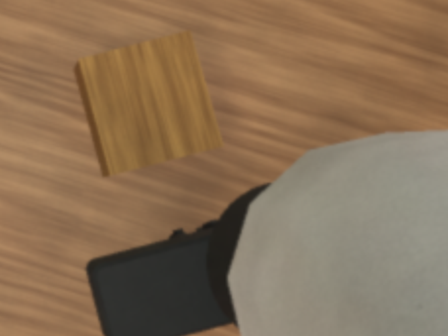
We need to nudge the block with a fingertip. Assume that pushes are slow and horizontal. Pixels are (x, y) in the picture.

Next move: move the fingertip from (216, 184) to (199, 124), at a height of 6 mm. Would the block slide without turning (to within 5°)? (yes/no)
no

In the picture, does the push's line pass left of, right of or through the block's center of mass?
Right of it

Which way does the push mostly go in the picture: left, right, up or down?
up
